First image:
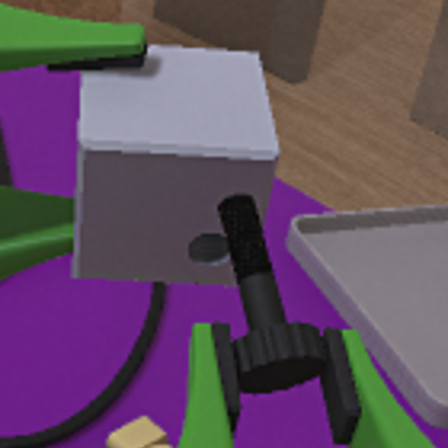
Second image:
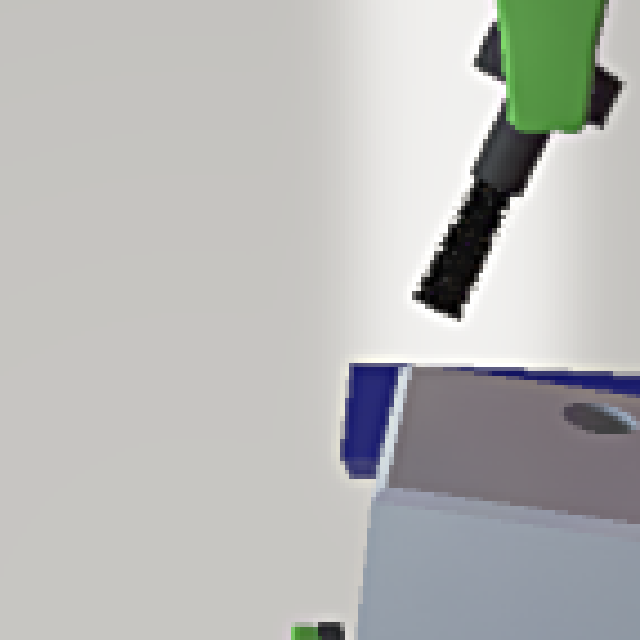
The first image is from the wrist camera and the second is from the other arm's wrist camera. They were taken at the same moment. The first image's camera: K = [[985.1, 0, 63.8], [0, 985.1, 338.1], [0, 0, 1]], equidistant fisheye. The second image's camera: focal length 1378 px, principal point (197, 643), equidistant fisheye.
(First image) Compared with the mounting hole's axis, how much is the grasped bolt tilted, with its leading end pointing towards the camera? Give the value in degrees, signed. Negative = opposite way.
+20.9
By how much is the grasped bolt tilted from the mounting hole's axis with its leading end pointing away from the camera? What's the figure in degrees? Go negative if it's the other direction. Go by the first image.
-20.9
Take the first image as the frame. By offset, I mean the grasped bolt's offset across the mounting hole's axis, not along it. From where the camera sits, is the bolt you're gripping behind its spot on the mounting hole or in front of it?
In front
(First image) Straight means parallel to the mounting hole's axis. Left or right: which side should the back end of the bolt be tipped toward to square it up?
Left
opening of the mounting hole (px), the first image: (210, 249)
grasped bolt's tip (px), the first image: (235, 202)
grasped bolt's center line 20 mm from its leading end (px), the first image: (272, 343)
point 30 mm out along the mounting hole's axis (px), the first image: (224, 413)
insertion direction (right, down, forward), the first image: [0.04, -0.74, 0.67]
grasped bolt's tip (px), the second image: (435, 309)
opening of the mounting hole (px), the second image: (599, 418)
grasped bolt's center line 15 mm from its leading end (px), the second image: (512, 149)
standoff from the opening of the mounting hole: 7.4 mm
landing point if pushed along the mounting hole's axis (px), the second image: (426, 389)
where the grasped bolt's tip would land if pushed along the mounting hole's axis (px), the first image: (230, 167)
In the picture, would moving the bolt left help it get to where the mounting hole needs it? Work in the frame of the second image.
No
